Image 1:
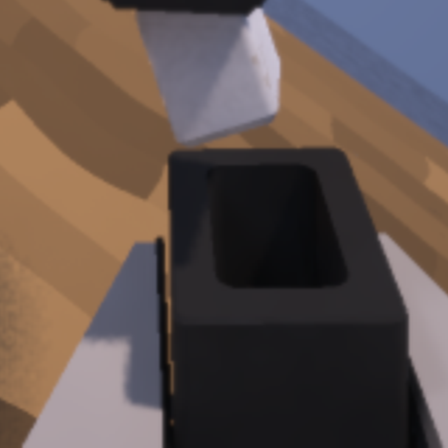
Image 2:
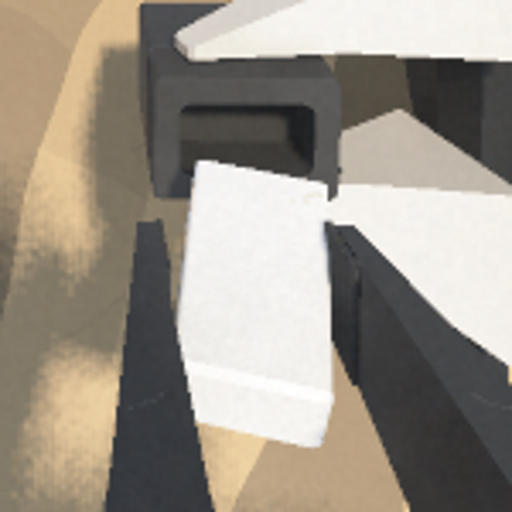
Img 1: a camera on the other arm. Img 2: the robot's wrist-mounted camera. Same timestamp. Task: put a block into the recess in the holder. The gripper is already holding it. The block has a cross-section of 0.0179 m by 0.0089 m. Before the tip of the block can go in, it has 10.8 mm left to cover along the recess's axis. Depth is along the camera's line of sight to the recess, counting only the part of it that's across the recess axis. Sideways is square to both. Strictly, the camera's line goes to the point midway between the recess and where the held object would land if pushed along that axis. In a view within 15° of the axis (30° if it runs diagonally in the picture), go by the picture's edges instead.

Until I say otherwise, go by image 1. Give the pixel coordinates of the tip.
(235, 106)
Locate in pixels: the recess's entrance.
(270, 219)
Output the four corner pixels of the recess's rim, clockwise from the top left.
(205, 165), (313, 163), (353, 287), (216, 288)
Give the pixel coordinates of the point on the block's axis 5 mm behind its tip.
(217, 53)
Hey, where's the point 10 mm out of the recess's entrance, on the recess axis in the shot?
(269, 114)
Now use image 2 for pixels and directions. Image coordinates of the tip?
(257, 192)
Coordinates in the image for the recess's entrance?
(247, 140)
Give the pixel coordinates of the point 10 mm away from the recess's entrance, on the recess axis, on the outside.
(257, 168)
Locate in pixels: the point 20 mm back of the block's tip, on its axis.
(251, 306)
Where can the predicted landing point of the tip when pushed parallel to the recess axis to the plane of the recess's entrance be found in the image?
(246, 160)
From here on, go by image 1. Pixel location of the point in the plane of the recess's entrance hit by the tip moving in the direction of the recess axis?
(237, 219)
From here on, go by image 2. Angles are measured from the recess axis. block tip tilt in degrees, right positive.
16.2
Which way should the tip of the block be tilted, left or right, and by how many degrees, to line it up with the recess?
Left, 16.2 degrees
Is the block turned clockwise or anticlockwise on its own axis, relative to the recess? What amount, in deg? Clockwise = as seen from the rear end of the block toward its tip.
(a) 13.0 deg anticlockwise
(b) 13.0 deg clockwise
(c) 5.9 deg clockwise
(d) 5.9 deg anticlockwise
c
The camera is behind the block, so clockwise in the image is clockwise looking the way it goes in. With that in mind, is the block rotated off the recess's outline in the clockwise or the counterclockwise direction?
It's rotated off in the clockwise direction.
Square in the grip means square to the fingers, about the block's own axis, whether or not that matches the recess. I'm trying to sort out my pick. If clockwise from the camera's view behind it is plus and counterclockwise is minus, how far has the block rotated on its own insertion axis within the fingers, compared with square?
4.2°
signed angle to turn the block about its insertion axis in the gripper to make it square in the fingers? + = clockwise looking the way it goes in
-4.2°
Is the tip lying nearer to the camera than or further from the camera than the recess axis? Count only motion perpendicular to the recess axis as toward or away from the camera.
Further
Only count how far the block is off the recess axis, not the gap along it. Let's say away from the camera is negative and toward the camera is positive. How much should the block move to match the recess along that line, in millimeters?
+3 mm
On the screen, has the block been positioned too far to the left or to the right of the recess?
It has been positioned too far to the left.
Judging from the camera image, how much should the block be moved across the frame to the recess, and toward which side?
1 mm toward the right
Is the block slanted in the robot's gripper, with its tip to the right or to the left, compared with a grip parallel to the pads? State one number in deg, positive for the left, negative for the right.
-10.5
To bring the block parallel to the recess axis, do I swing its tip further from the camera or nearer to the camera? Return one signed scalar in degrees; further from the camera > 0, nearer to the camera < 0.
+13.0
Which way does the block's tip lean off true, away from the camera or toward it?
Toward
